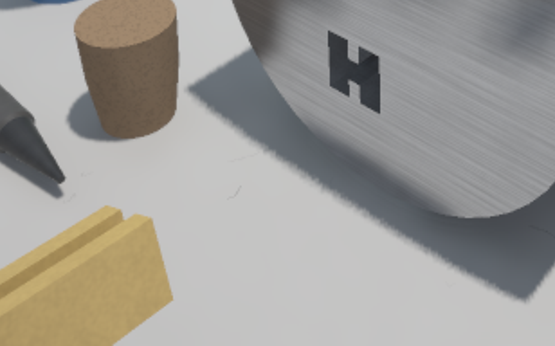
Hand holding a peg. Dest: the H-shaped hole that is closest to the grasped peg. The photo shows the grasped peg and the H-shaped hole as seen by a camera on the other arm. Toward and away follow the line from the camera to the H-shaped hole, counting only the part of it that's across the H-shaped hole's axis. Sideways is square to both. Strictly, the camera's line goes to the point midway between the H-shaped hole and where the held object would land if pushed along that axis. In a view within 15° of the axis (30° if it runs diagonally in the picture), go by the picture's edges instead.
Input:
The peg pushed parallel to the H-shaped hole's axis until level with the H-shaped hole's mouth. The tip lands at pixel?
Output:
(373, 72)
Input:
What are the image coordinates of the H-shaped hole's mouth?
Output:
(353, 72)
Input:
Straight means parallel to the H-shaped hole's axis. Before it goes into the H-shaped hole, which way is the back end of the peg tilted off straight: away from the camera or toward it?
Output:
The back end is tilted 4° toward the camera.
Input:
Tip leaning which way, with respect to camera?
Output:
Away from the camera.
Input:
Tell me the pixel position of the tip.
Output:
(138, 251)
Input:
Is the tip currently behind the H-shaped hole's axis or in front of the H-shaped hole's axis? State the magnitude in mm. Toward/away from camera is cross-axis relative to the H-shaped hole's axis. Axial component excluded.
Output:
in front, 5.5 mm
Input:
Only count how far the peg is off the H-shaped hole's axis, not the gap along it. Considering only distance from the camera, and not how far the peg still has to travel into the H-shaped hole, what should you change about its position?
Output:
Move it farther from the camera
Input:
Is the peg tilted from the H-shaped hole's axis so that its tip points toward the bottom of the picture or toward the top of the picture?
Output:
down
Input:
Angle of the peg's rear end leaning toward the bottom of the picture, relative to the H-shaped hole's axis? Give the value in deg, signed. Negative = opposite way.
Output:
-3
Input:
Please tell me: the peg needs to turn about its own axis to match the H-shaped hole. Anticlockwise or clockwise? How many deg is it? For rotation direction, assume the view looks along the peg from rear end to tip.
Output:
clockwise, 21 degrees
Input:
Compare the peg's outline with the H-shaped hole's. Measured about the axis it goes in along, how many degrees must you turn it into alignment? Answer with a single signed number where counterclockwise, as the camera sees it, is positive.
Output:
-21 degrees
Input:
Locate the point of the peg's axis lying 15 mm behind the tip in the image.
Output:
(45, 314)
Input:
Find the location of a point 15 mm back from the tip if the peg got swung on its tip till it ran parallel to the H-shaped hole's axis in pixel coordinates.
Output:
(46, 321)
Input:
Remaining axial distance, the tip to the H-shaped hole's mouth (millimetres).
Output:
53.8 mm
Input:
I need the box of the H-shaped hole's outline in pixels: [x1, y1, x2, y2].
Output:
[327, 32, 380, 111]
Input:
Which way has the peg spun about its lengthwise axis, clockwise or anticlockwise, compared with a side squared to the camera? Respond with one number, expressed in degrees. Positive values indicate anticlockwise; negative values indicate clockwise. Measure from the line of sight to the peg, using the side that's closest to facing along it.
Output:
-26
